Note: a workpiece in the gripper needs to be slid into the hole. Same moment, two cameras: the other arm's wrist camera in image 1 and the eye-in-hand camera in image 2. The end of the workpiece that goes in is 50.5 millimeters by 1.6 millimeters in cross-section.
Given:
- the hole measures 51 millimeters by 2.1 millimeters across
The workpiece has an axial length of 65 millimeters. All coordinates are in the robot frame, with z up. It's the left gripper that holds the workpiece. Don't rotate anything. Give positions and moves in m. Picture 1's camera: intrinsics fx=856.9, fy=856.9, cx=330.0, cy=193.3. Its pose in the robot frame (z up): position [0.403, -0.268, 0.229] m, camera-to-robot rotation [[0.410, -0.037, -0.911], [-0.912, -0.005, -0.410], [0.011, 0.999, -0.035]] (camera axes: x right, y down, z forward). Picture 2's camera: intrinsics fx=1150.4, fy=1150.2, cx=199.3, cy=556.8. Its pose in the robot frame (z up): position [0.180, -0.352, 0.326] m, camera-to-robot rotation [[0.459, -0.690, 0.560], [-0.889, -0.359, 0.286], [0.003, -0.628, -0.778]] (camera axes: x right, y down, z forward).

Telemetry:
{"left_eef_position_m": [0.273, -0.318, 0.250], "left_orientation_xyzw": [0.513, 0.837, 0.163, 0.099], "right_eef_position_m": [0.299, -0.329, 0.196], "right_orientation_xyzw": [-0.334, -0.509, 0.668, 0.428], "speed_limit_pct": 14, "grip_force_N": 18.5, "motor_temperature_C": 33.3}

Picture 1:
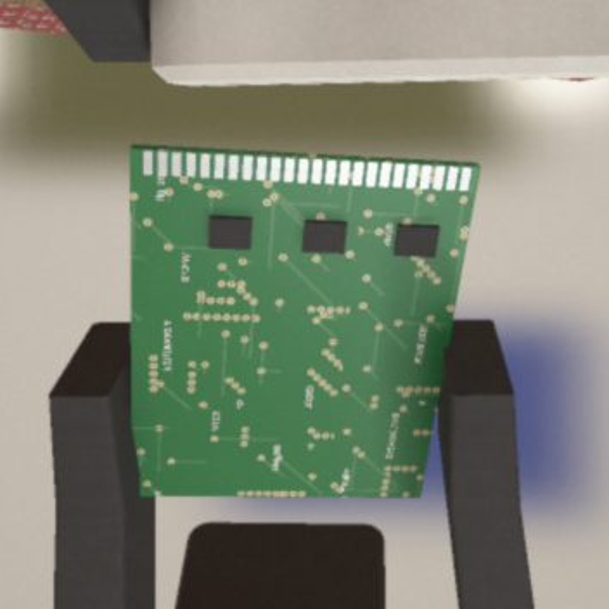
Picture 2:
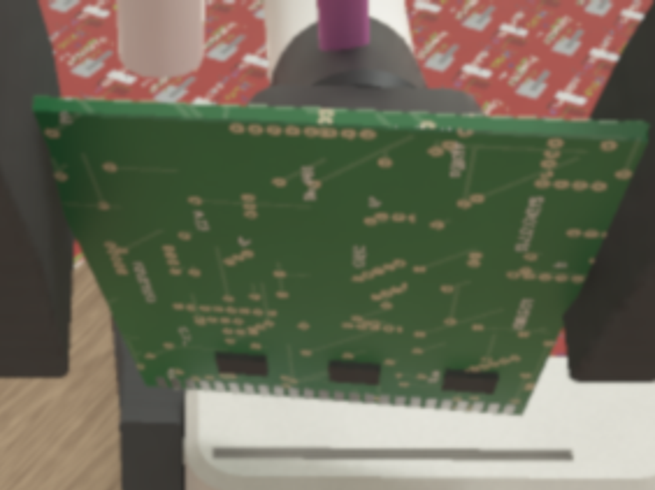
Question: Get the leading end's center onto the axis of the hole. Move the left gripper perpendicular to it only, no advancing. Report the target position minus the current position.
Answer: [0.003, -0.010, 0.000]
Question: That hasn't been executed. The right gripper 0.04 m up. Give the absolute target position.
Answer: [0.299, -0.329, 0.236]
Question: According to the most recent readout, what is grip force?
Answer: 18.5 N
